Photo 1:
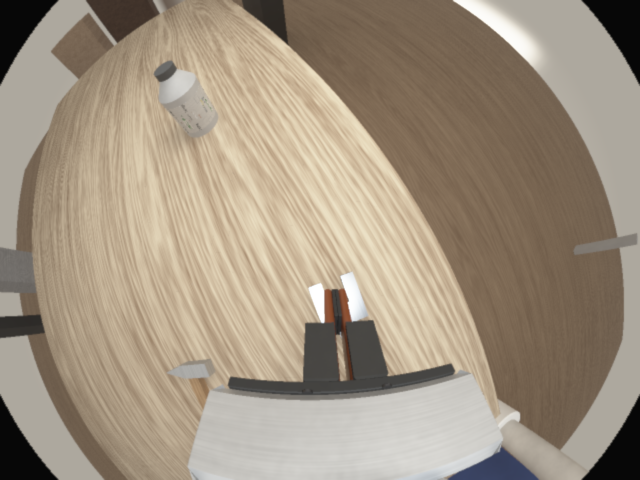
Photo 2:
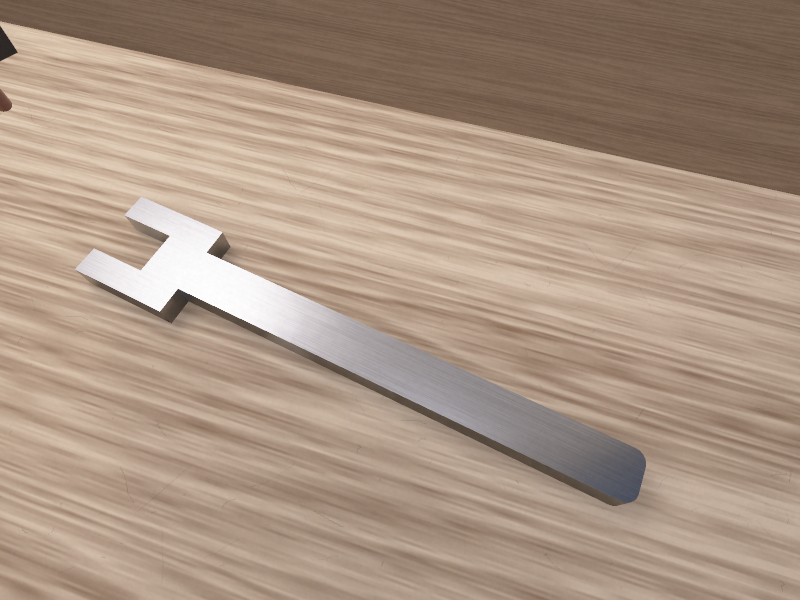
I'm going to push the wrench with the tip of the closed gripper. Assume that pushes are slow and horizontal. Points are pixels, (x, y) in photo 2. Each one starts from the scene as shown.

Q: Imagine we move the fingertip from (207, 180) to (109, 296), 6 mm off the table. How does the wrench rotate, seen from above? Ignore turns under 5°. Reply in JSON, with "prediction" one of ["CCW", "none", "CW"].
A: {"prediction": "CCW"}

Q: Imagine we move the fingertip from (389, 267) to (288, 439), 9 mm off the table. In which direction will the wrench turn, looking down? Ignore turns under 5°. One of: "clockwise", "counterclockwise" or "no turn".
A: clockwise

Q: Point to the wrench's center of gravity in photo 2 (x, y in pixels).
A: (320, 334)

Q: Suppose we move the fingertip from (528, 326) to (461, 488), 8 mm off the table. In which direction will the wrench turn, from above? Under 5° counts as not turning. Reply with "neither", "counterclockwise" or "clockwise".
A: clockwise

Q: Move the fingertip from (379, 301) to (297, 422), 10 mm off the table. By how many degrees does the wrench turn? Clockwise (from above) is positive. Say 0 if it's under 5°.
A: 27

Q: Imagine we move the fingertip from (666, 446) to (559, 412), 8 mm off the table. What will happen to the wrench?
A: It slides along with almost no turn.

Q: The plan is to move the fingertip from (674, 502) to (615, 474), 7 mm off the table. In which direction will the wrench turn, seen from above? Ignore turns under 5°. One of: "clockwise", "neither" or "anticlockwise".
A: neither

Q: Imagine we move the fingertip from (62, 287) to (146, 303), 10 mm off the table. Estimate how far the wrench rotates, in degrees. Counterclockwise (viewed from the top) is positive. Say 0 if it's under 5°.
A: 0

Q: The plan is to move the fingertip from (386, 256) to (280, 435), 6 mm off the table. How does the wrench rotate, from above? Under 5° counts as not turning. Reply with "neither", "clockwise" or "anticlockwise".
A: clockwise

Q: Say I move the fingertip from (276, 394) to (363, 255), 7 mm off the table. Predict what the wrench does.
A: It slides, and turns clockwise by about 20° (seen from above).
